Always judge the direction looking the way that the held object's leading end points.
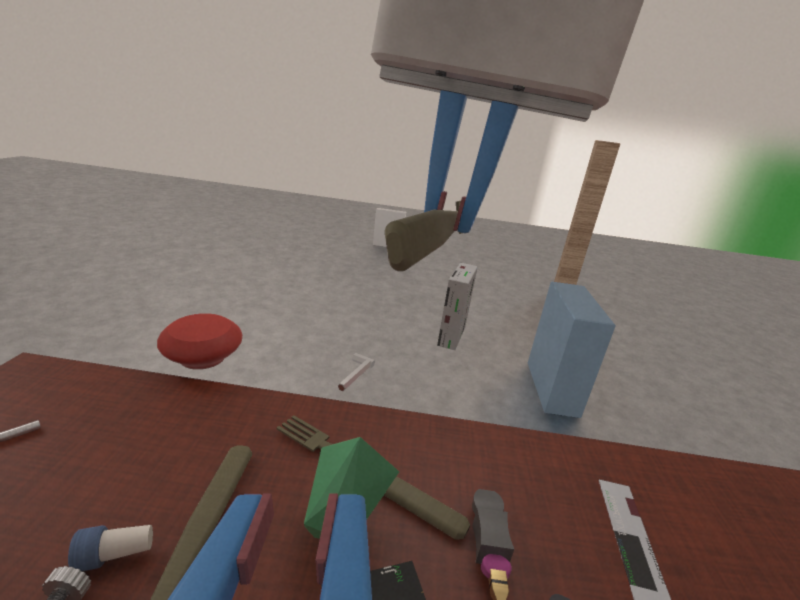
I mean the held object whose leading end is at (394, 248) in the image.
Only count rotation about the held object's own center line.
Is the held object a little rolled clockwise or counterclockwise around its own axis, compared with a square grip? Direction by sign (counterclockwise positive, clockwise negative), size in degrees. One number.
-22
